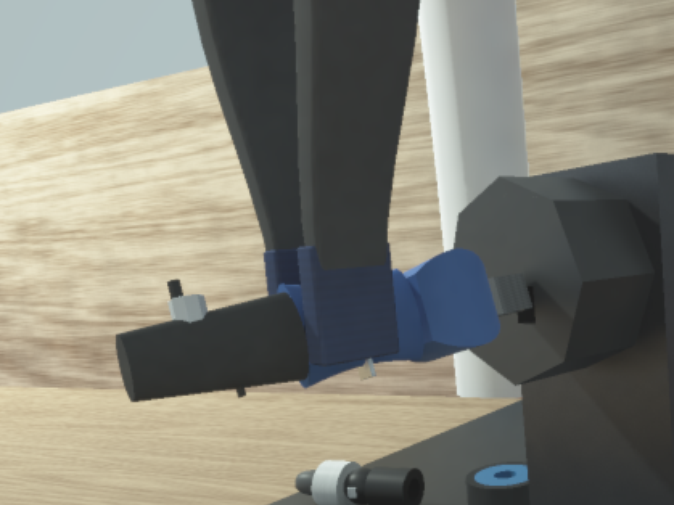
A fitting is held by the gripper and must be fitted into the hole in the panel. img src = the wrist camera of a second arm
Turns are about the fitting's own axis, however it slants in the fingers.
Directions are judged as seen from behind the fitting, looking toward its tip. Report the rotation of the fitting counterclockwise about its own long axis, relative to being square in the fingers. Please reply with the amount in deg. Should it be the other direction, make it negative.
+14.2
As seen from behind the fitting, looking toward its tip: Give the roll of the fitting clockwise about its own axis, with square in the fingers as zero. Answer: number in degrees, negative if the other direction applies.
-14.2
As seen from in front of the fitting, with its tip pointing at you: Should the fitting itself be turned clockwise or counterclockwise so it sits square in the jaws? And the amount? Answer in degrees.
Counterclockwise, 14.2°
